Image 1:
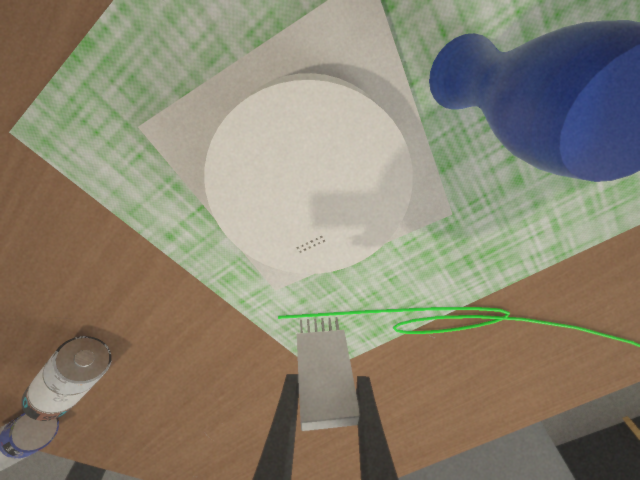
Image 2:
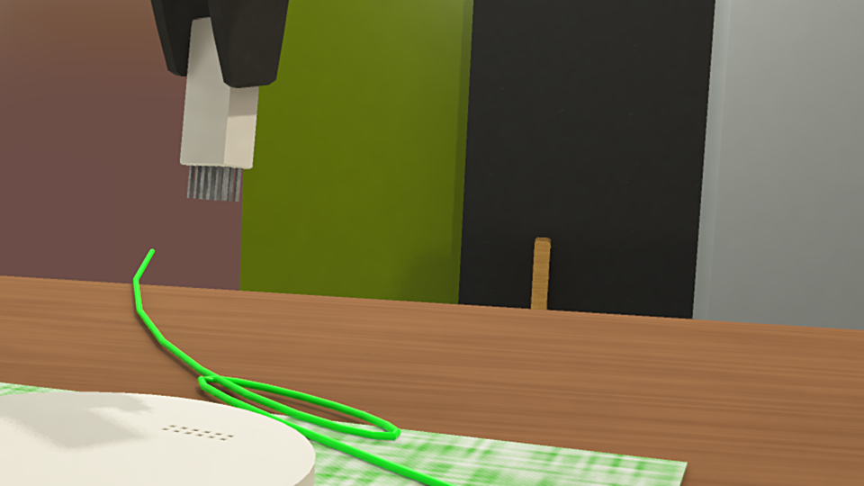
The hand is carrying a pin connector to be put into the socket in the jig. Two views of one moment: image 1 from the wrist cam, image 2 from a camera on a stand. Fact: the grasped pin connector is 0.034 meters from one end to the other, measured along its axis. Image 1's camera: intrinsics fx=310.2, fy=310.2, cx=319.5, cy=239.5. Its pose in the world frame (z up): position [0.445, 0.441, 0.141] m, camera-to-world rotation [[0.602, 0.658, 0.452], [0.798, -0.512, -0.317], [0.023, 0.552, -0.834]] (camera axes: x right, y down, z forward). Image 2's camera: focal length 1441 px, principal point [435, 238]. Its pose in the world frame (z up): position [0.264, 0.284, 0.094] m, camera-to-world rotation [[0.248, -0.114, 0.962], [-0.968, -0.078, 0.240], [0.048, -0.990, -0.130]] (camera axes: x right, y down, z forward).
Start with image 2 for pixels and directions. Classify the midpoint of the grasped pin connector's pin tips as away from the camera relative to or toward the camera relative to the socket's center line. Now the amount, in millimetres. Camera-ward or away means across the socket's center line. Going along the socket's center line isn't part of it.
away, 4.3 mm
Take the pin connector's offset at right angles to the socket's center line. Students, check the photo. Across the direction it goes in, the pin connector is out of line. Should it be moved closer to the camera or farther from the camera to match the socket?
Closer
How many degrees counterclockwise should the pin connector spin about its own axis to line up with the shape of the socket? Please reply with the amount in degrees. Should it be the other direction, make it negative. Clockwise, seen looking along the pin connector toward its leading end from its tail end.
28
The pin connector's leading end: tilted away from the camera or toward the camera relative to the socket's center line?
toward
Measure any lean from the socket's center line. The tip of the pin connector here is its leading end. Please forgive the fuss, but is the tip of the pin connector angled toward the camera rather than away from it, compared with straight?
Yes
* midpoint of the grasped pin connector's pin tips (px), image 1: [318, 320]
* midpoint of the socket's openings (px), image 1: [310, 244]
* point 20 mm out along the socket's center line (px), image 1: [310, 271]
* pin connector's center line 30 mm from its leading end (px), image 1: [328, 408]
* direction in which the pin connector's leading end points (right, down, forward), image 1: [-0.10, -0.64, 0.76]
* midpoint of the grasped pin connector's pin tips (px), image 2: [212, 199]
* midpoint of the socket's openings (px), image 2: [197, 432]
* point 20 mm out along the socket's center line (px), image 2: [200, 328]
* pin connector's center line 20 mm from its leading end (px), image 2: [221, 93]
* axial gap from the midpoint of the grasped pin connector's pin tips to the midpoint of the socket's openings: 43.6 mm
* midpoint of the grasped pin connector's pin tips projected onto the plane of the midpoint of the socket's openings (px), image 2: [206, 426]
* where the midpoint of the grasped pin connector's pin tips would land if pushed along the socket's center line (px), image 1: [316, 250]
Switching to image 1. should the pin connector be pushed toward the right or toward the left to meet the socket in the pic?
toward the left
